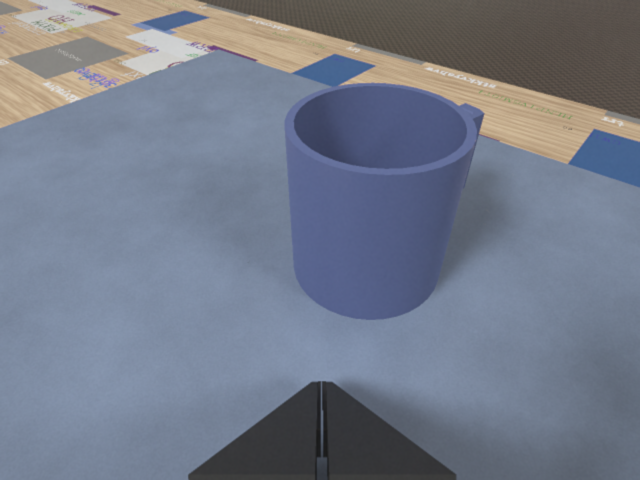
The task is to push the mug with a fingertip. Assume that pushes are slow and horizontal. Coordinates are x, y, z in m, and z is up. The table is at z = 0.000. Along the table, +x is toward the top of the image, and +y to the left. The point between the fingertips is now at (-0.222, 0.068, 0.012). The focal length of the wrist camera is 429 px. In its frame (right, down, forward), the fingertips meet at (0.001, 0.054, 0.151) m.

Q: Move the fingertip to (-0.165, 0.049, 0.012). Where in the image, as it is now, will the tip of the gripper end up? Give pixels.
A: (365, 272)

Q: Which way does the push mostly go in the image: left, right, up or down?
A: up

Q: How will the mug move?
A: It slides along with almost no turn.

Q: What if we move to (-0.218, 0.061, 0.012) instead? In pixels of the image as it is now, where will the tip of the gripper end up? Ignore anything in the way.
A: (342, 380)
